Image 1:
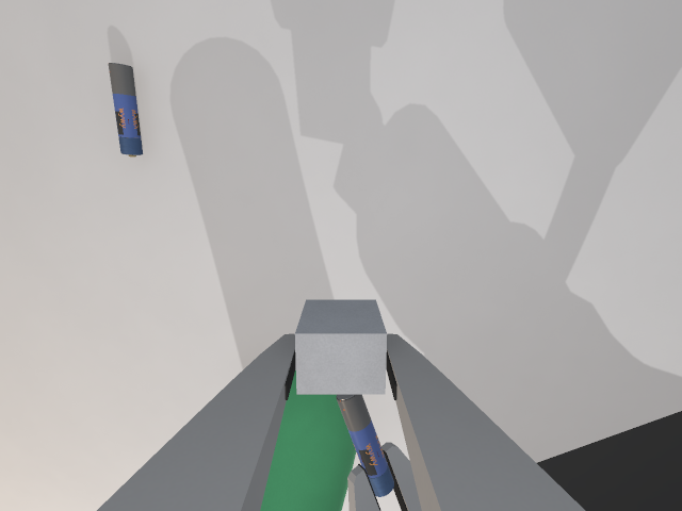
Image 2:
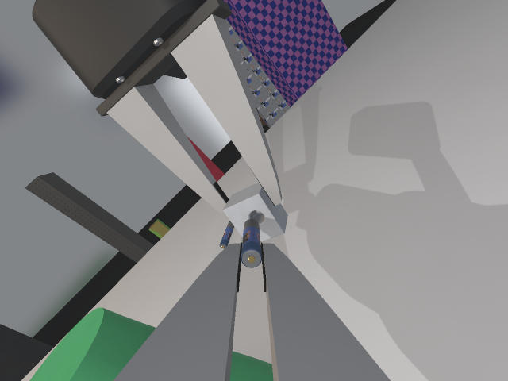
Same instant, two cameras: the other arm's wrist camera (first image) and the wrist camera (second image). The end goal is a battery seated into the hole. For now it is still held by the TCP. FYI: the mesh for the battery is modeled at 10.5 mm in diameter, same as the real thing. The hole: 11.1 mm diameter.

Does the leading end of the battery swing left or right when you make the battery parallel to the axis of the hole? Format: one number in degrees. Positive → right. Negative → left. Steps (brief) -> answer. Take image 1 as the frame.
Leading end at (347, 392)
30 mm back along its center line: (371, 457)
If it were straight, that would be at (347, 454)
The difference has a component of 24.3 px right
At about 2.35 px/mm, that's 24.3 / 2.35 = 10.3 mm
Its back end leans asin(10.3 / 30) = 20° that way, so its leading end points left
=> 20
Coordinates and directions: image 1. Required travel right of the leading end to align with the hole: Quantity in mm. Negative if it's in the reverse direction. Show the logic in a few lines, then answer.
Leading end at (347, 392), hole at (351, 370)
Gap along the axis ≈ 9.5 mm
Pushed straight in, it lands at (347, 371)
Its miss has a component of 3.9 px left
Scale that way ≈ 2.45 px/mm
Offset = 3.9 / 2.45 = 1.6 mm
=> 1.6
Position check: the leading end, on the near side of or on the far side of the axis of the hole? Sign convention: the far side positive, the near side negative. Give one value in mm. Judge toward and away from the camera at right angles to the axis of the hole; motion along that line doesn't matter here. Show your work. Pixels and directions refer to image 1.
Image 1: leading end at (347, 392), hole at (351, 370)
Image 2: leading end at (251, 226), hole at (256, 217)
Let g be the gap along the axis, d the offset away from image 1's camera, and s the offset to the right in image 1
s ≈ -1.6 mm
In image 1 it looks 8.4 mm out along the axis: 0.86 g - 0.51 d = 8.4
In image 2 it looks 6.5 mm out along the axis: 0.6 g + 0.5 d - 0.62 s = 6.5
Solving: g = 9.5 mm, d = -0.4 mm
=> -0.4
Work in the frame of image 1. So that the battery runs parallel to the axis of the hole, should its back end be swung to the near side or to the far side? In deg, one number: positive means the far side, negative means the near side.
6
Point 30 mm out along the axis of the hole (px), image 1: (351, 434)
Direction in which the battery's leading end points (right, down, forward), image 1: [-0.34, -0.94, -0.07]
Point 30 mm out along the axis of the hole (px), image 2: (246, 246)
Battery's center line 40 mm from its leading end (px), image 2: (251, 254)
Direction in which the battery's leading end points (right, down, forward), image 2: [-0.01, -0.22, 0.98]
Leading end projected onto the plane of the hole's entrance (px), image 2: (254, 218)
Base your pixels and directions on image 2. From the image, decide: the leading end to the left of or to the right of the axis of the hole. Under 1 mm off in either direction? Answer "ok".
Left
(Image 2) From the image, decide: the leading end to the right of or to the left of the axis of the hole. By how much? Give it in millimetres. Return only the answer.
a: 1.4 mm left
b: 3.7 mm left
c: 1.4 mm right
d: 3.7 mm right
a
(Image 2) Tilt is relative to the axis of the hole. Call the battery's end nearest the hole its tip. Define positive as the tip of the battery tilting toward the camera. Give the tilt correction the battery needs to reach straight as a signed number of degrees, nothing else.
19
